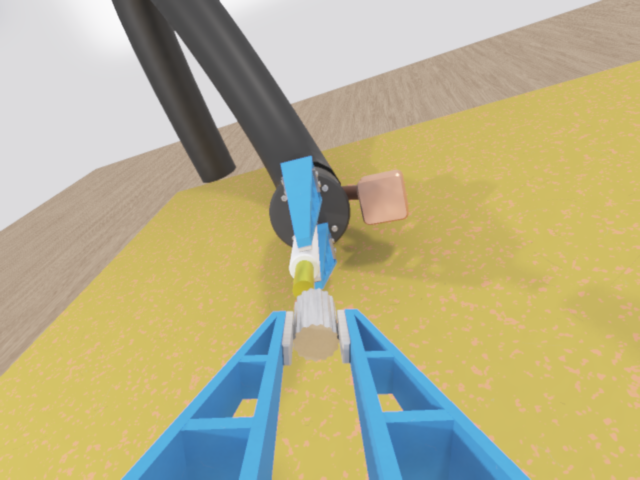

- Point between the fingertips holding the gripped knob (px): (315, 319)
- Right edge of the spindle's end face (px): (314, 290)
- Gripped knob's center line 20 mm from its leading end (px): (316, 343)
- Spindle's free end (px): (303, 290)
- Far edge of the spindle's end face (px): (303, 300)
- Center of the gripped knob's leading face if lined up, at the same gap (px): (302, 310)
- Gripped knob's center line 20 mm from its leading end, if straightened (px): (315, 335)

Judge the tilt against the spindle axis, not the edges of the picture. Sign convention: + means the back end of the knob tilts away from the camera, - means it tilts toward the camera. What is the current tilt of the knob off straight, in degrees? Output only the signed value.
+8

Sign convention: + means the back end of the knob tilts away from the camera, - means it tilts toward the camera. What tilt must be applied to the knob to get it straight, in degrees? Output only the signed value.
-8
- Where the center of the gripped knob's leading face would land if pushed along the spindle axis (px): (314, 286)
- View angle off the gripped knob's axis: 34°
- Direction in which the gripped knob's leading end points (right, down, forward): [-0.03, -0.40, 0.92]
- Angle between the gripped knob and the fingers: 8°
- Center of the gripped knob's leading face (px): (314, 305)

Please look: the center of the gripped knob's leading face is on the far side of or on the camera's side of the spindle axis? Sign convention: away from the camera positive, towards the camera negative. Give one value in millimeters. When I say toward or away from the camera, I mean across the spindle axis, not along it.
-2

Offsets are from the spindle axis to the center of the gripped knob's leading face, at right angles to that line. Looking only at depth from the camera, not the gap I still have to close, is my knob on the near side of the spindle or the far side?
It's on the near side.
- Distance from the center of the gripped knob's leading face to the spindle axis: 5 mm
